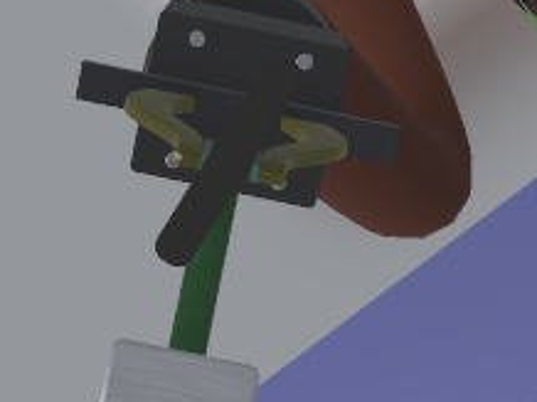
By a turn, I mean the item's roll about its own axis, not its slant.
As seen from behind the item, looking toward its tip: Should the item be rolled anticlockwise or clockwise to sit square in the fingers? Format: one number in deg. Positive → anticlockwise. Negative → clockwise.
-20
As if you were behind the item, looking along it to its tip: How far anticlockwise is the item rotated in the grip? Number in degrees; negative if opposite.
20
